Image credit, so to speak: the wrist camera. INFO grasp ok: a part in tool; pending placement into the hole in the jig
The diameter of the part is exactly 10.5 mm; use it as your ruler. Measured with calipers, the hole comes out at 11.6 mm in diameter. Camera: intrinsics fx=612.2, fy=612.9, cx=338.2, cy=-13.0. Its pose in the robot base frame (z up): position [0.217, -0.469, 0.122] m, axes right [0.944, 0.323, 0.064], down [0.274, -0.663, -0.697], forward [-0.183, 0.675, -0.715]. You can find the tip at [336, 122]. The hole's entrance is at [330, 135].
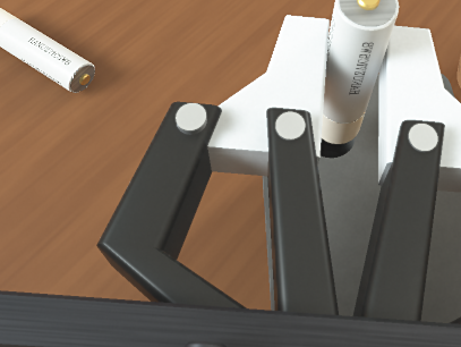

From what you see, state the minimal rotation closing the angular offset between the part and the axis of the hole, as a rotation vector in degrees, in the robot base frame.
[-5, -5, 0]
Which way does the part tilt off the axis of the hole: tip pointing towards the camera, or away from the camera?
away
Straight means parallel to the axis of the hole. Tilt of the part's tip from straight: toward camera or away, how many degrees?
Away, 5.7°
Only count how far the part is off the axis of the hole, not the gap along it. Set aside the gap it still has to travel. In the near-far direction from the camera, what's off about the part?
It's too near the camera.
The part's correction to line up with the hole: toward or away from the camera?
Away
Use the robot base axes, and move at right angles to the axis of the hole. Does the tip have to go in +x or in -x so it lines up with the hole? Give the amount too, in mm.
-x, 1.4 mm
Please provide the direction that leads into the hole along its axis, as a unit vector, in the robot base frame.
[0.00, 0.00, -1.00]
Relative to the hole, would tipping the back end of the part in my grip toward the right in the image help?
No
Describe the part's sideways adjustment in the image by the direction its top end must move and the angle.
Left, 3.6°
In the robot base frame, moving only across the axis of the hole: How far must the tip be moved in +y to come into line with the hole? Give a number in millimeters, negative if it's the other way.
1.3
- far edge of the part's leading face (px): [339, 101]
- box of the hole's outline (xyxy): [305, 113, 355, 158]
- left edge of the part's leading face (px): [313, 118]
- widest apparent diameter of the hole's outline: 50 px
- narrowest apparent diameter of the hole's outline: 44 px
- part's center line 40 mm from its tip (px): [364, 16]
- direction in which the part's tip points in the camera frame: [-0.12, 0.61, 0.78]
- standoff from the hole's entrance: 8.3 mm
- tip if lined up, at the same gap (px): [332, 115]
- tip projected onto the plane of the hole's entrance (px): [334, 141]
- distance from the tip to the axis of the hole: 1.9 mm
